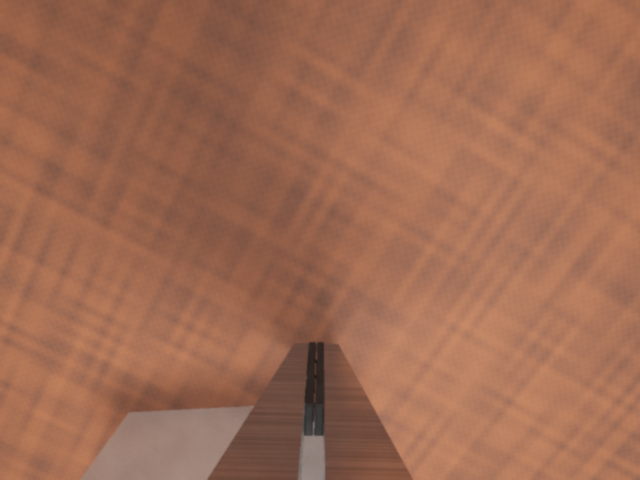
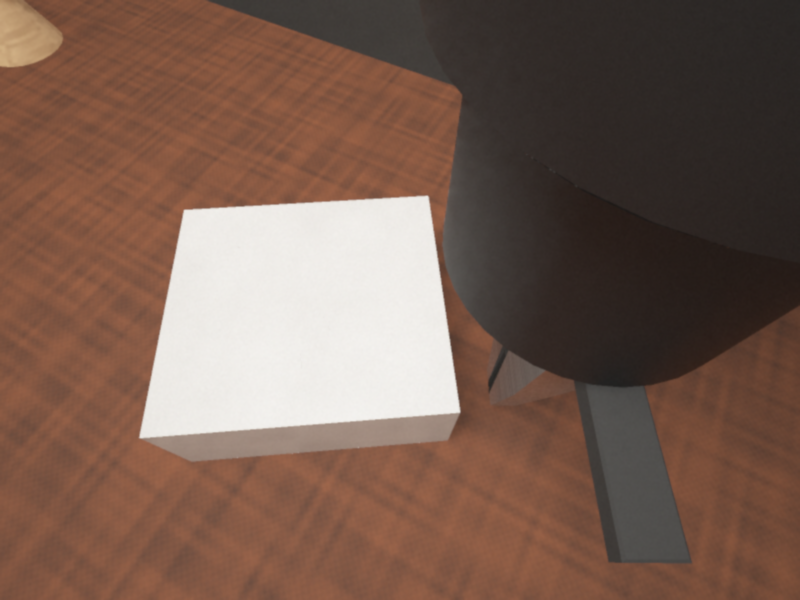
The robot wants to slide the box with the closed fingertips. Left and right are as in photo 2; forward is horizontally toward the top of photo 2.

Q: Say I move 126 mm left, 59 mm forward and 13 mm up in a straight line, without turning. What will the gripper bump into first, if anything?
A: The box
